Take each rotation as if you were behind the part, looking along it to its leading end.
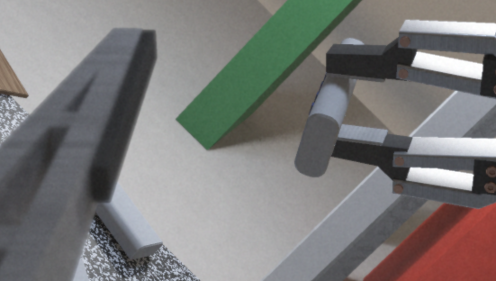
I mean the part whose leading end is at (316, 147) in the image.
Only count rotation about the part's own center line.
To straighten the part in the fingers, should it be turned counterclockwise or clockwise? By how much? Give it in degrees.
clockwise, 16°
